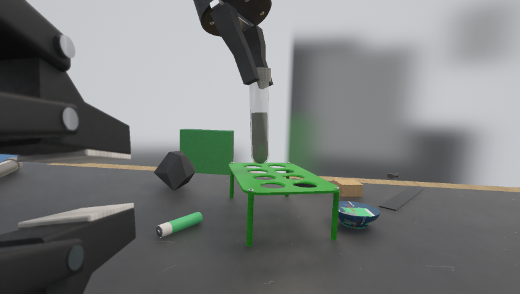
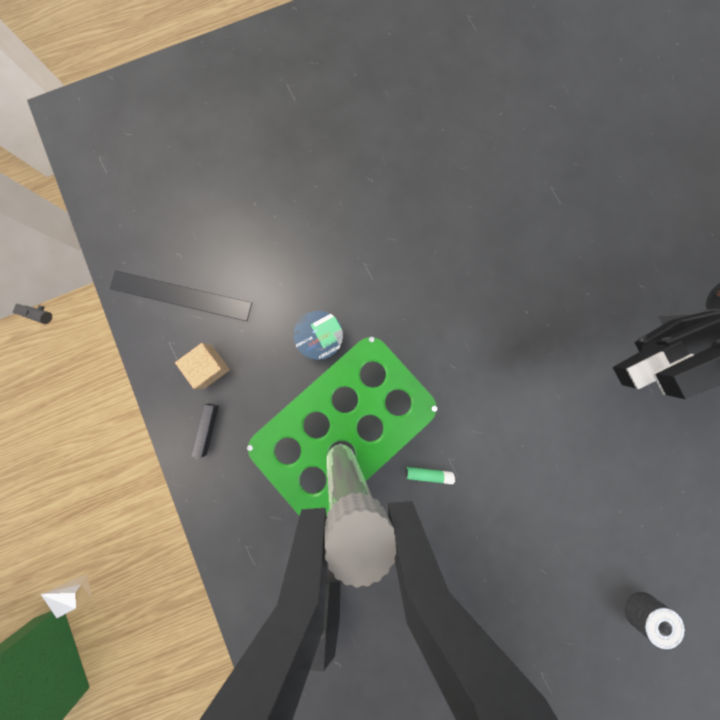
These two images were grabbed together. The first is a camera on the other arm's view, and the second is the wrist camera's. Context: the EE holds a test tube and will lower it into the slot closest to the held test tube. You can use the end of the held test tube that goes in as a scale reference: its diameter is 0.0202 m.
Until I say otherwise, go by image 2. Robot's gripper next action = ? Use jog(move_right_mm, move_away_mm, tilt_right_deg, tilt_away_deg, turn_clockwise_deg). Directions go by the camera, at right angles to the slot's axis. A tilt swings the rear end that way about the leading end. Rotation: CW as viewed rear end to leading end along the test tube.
jog(1.5, 2.0, -6, 1, 0)
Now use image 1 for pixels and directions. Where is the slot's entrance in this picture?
(257, 171)
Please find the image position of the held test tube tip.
(260, 163)
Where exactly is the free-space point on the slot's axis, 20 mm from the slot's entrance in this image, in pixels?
(258, 153)
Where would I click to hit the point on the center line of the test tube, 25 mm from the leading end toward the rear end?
(259, 141)
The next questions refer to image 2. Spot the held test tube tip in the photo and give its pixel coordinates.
(339, 455)
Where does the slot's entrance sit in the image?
(341, 454)
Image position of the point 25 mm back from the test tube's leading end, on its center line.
(342, 466)
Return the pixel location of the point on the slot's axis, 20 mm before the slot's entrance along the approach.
(340, 463)
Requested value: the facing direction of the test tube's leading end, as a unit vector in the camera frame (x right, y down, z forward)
[-0.11, 0.06, 0.99]
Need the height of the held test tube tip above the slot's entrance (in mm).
8.2 mm
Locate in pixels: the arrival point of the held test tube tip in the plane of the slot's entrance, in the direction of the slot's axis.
(340, 451)
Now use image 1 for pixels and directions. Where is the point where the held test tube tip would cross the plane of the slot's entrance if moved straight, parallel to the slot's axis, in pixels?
(260, 171)
